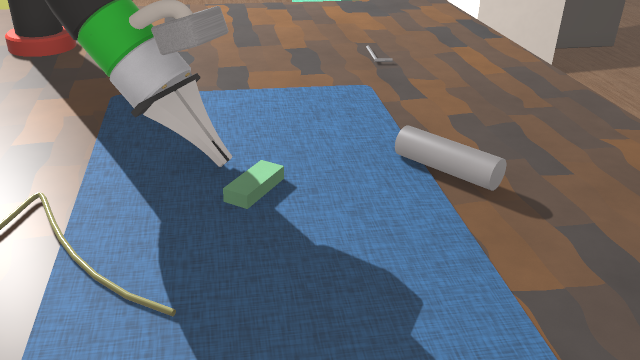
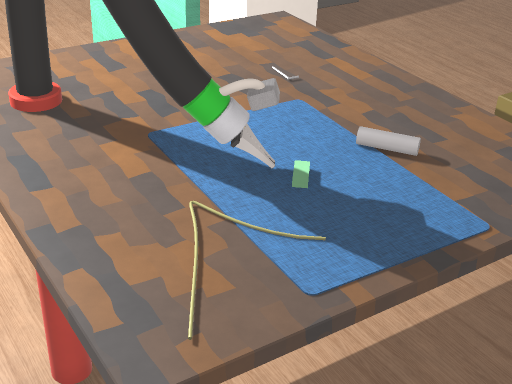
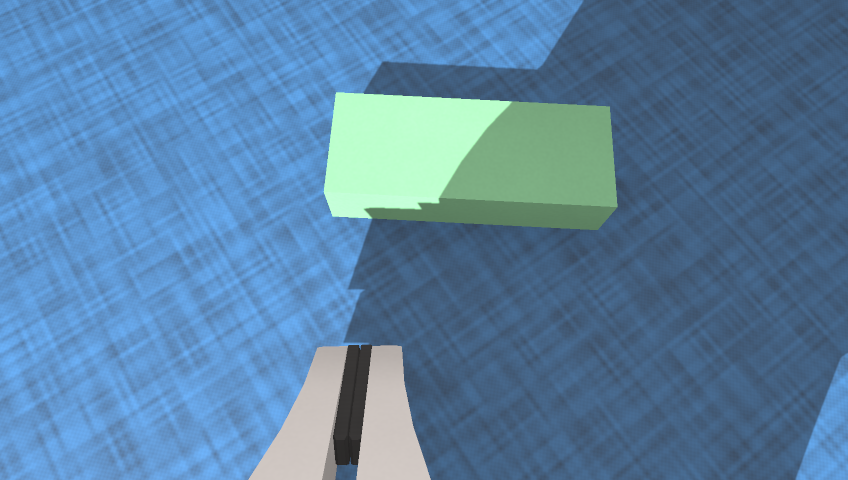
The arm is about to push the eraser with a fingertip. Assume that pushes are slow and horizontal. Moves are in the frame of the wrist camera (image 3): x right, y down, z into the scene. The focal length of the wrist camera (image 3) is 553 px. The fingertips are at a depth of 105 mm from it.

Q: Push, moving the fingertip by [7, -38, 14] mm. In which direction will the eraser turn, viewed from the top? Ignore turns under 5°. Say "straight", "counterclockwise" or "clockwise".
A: clockwise

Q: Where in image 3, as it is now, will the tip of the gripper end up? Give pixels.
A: [402, 166]

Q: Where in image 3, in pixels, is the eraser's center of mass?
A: [468, 162]

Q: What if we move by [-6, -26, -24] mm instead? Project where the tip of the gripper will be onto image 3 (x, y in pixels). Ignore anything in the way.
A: [305, 217]

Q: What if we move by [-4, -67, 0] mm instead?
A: [338, 2]
